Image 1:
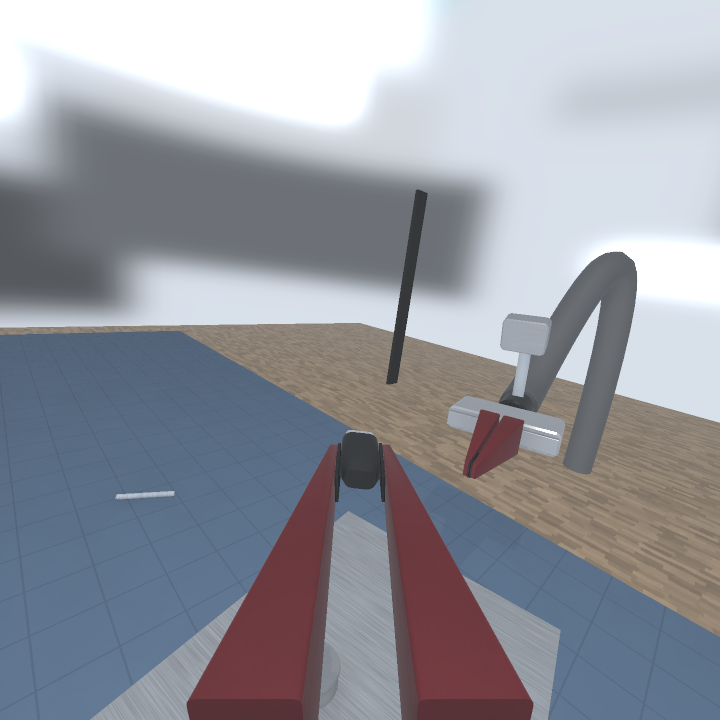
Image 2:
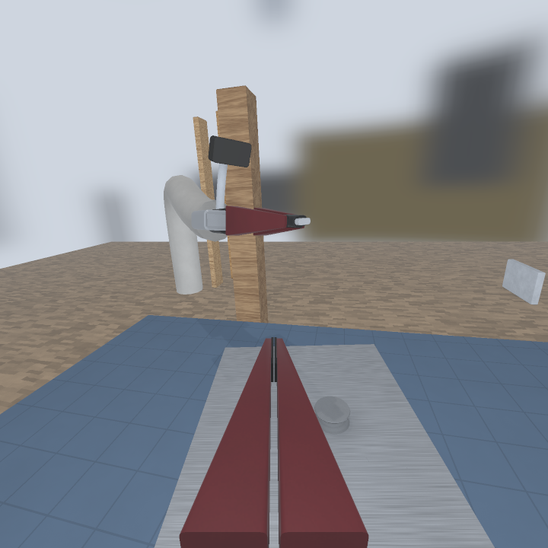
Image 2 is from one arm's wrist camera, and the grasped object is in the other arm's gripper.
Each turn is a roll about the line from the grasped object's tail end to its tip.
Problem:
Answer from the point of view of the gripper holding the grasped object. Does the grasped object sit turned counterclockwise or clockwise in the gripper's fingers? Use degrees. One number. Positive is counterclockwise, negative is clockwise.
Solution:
-7
